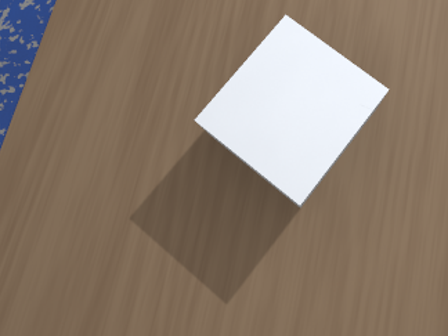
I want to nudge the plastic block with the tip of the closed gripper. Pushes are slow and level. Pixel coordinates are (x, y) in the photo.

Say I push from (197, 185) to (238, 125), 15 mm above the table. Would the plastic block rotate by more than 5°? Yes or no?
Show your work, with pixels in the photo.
In the photo, it goes mostly up.
The center of mass is at (293, 114).
The push's line passes left of the center of mass.
Pushing up, left of the center of mass, turns it clockwise.
Answer: Yes
